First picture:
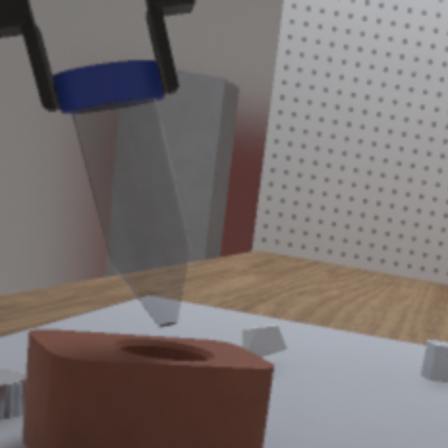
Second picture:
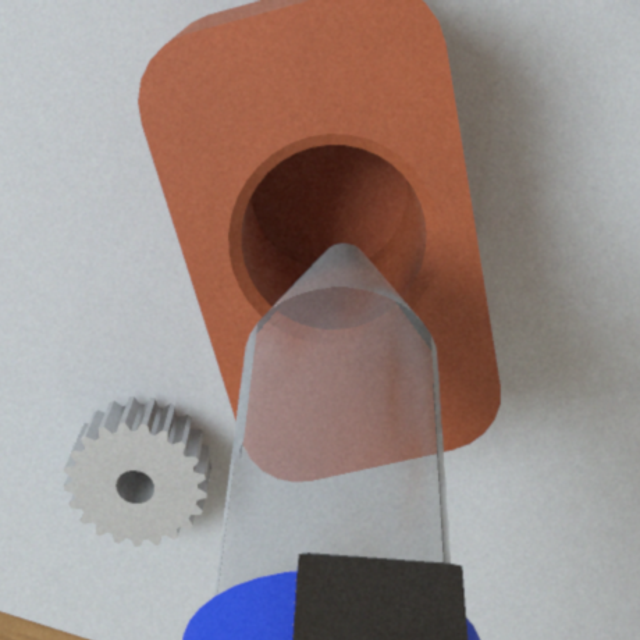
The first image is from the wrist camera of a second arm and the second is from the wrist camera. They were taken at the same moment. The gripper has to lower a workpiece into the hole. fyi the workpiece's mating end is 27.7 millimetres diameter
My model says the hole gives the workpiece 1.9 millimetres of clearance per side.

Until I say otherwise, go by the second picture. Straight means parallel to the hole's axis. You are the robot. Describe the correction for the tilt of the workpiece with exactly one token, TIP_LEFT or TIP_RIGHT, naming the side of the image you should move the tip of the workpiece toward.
TIP_LEFT

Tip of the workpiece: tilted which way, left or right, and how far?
5° to the right

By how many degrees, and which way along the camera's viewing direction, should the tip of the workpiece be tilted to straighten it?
19° away from the camera

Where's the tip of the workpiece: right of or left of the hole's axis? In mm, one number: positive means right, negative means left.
1.3

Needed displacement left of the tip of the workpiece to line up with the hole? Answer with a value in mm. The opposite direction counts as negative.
1.3

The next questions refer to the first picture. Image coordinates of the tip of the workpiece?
(167, 324)

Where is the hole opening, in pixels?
(165, 349)

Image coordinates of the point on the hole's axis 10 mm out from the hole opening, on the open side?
(167, 322)

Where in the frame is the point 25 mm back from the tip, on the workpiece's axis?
(150, 253)

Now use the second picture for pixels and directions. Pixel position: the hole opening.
(334, 244)

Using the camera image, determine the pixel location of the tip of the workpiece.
(344, 261)

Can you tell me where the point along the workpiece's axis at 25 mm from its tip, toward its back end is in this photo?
(340, 366)

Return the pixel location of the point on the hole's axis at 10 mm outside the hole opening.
(335, 262)

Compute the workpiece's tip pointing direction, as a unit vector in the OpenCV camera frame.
[0.04, -0.76, 0.65]

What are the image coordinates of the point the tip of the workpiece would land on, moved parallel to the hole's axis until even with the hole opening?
(342, 245)

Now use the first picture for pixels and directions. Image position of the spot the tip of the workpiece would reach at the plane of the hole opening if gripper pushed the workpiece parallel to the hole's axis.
(165, 350)
